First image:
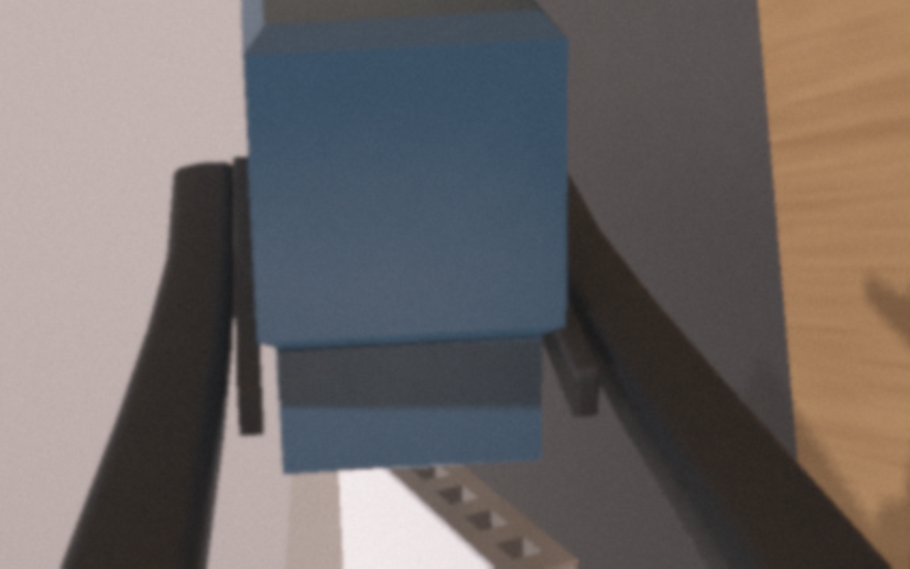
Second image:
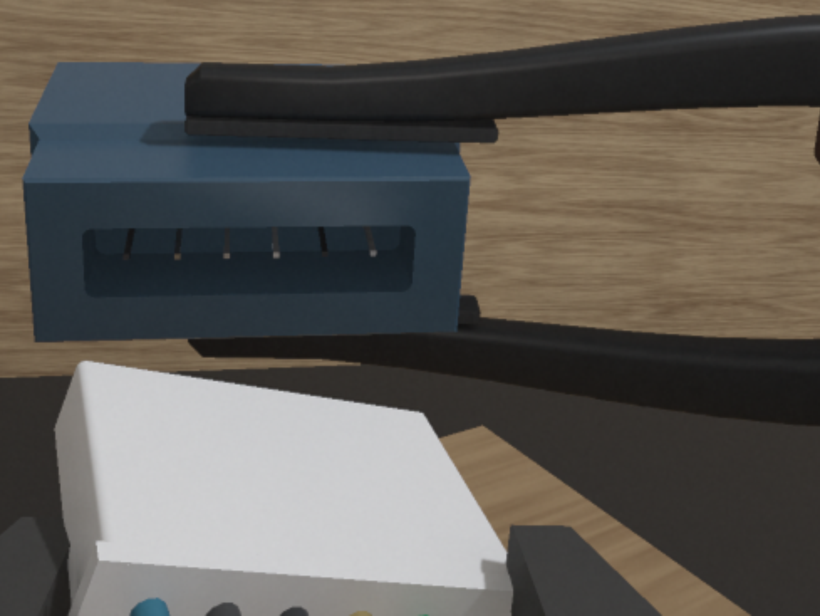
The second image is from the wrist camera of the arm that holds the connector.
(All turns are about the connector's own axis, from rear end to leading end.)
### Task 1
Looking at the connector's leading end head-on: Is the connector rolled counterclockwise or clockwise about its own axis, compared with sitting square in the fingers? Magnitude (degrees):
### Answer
Counterclockwise, 19.4°
